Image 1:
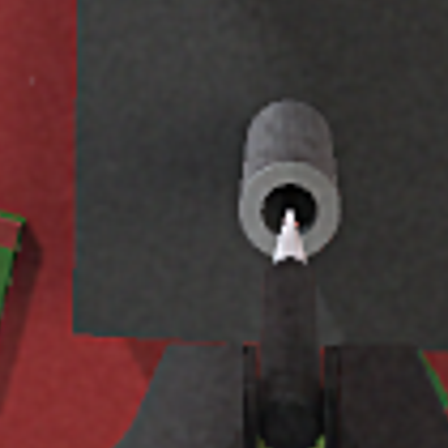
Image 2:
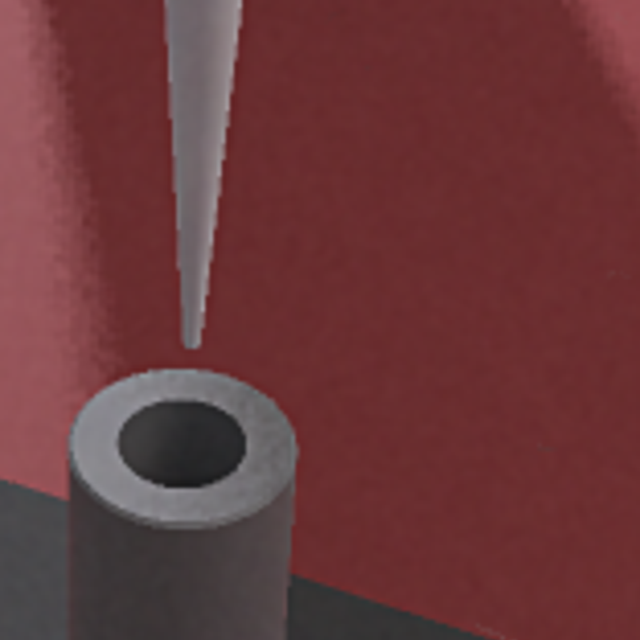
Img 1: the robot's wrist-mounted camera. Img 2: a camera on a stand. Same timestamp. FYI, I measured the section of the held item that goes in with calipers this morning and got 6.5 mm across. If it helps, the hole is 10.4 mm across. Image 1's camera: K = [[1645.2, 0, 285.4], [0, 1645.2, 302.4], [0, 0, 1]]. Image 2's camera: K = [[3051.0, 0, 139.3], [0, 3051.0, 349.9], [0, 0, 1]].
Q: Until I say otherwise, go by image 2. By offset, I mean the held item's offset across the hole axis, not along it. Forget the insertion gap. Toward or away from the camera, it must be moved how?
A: Toward the camera

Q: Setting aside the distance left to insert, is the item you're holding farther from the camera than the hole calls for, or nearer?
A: Farther
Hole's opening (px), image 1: (289, 211)
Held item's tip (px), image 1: (289, 215)
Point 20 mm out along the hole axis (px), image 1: (289, 240)
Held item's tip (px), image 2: (191, 343)
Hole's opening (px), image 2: (182, 443)
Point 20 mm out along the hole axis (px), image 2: (188, 252)
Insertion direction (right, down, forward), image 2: [-0.01, 0.74, 0.67]
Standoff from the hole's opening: 9 mm
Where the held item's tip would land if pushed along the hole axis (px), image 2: (189, 429)
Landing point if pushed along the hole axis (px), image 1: (289, 202)

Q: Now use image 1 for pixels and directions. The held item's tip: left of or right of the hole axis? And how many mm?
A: 0 mm
